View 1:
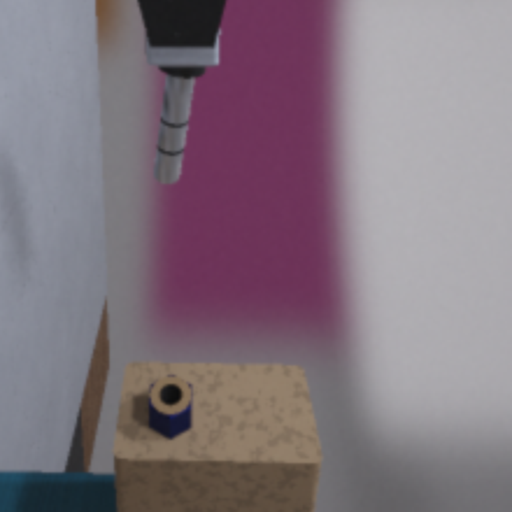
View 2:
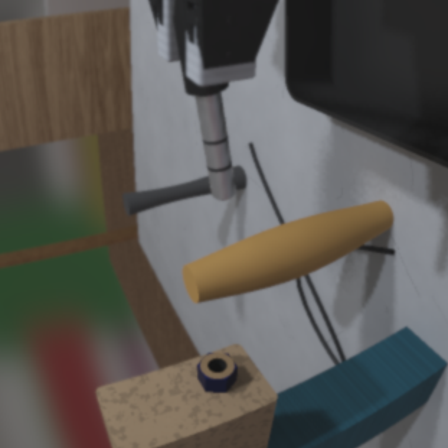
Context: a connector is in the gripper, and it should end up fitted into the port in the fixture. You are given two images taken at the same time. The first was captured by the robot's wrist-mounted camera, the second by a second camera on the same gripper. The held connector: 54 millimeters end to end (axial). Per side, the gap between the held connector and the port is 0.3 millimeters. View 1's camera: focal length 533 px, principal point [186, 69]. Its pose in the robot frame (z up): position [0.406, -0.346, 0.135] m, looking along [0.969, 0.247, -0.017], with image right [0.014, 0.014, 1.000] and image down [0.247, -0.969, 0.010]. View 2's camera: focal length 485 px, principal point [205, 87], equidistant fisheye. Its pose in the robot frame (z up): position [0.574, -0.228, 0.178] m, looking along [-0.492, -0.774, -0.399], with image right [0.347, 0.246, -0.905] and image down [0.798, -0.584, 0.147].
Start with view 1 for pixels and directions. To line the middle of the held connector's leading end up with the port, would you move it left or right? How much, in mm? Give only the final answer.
Right, 0.7 mm
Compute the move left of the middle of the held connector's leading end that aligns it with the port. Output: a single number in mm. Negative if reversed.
-0.7
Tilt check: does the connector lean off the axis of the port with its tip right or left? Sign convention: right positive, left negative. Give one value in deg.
-7
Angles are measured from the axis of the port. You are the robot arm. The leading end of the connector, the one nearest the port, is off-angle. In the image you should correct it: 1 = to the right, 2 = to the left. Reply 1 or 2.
1
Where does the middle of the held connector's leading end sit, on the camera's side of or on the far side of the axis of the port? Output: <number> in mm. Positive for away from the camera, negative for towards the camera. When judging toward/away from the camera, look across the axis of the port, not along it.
0.0
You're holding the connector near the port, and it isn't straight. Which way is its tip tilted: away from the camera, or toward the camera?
away
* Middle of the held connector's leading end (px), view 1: [165, 178]
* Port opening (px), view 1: [170, 394]
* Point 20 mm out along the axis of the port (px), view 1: [170, 342]
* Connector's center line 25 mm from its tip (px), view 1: [178, 87]
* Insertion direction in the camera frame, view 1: [0.00, 0.94, 0.35]
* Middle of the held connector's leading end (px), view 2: [224, 195]
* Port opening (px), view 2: [217, 365]
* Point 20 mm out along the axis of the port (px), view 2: [218, 329]
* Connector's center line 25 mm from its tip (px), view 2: [210, 107]
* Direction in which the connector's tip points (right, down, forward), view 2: [0.15, 0.93, 0.33]
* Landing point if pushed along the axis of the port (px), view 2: [219, 364]
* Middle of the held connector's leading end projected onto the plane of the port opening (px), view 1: [168, 394]
